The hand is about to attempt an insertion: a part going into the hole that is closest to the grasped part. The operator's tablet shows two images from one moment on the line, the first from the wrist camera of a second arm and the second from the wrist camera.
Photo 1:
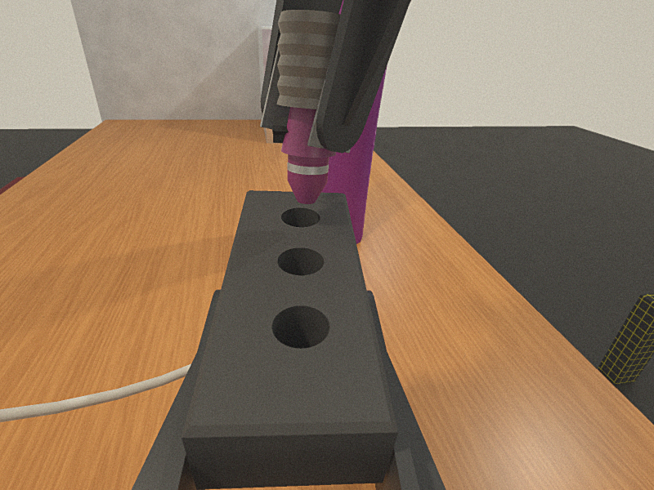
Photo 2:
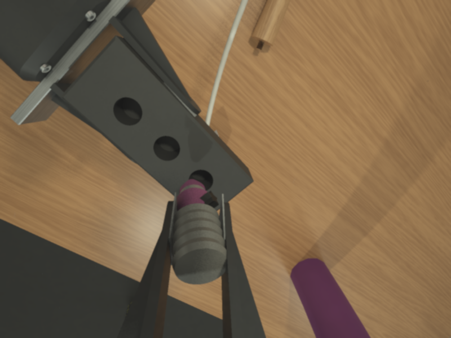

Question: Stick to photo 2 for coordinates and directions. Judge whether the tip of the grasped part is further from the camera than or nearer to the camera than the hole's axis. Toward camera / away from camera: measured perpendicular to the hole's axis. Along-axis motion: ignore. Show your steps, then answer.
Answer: Photo 2: tip at (191, 183), hole at (200, 181)
Photo 1: tip at (306, 201), hole at (300, 217)
Let g be the gap along the axis, d the offset away from photo 2's camera, and s the offset to the right in photo 2
s ≈ -5.1 mm
In photo 2 it looks 1.5 mm out along the axis: 0.43 g + 0.9 d + 0.04 s = 1.5
In photo 1 it looks 5.4 mm out along the axis: 0.87 g + 0.35 d + 0.36 s = 5.4
Solving: g = 9.4 mm, d = -2.6 mm
Answer: nearer
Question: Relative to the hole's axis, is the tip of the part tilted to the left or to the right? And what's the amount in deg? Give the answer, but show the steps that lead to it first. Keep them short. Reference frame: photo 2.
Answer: Tip at (191, 183)
50 mm back along its center line: (200, 258)
If it were straight, that would be at (185, 245)
The difference has a component of 15.3 px to the right
At about 2.78 px/mm, that's 15.3 / 2.78 = 5.5 mm
Its tail end leans asin(5.5 / 50) = 6° that way, so its tip points to the left
Answer: left, 6°
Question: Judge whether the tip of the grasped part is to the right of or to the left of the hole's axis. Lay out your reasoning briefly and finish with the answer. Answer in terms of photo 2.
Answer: Tip at (191, 183), hole at (200, 181)
Gap along the axis ≈ 9.3 mm
Pushed straight in, it lands at (192, 176)
Its miss has a component of 9.0 px to the left
Scale that way ≈ 1.77 px/mm
Offset = 9.0 / 1.77 = 5.1 mm
Answer: left
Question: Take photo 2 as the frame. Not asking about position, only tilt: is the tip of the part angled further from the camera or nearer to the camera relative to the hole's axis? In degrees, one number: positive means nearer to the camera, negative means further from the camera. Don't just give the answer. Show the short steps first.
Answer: If it were straight, the part would be seen about 26° from end-on
It's seen about 34° from end-on
Its tail end leans 34 - 26 = 8° further from the camera, so its tip points nearer to the camera
Answer: +8
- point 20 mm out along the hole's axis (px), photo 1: (302, 164)
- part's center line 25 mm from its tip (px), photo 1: (310, 123)
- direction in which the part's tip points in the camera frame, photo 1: [-0.07, 0.91, 0.41]
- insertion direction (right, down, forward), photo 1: [-0.06, 0.83, 0.56]
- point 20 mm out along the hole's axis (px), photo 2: (200, 198)
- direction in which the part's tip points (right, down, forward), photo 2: [-0.18, -0.51, 0.84]
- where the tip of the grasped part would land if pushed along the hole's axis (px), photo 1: (305, 224)
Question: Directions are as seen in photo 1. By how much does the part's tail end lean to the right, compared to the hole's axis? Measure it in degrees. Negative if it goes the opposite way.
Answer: +1
